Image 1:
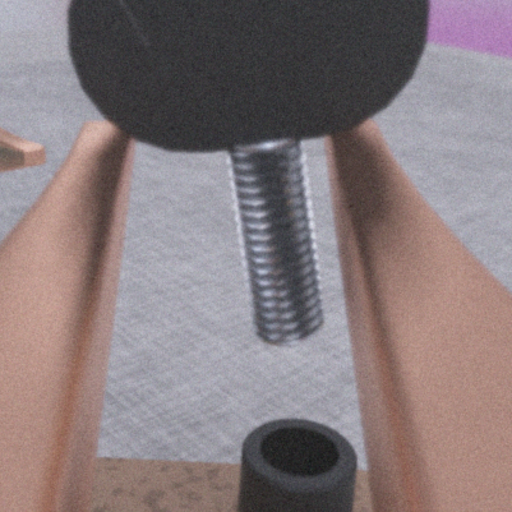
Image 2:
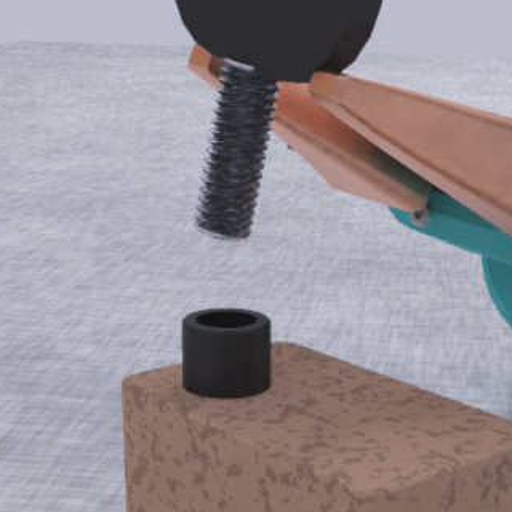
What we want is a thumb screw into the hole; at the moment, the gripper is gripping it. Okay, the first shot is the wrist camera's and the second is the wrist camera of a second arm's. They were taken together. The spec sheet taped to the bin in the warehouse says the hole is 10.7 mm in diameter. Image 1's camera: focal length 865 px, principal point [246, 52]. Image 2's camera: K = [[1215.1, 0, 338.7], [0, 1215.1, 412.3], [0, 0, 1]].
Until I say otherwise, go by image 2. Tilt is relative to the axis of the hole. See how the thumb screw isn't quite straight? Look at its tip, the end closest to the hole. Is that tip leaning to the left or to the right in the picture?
Left

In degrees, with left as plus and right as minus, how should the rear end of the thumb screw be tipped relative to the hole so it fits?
+11°

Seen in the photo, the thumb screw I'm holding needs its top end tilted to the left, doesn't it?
Yes

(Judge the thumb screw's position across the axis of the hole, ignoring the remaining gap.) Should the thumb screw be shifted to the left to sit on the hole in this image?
No

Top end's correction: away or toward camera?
away

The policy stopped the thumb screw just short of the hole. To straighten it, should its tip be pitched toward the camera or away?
Its tip should be pitched toward the camera.

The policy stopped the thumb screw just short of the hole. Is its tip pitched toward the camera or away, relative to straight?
Its tip is pitched away from the camera.

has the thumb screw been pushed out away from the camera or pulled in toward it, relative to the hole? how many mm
pulled in toward the camera, 3.6 mm

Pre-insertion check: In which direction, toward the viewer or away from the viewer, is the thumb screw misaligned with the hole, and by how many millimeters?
Toward the viewer, 3.6 mm
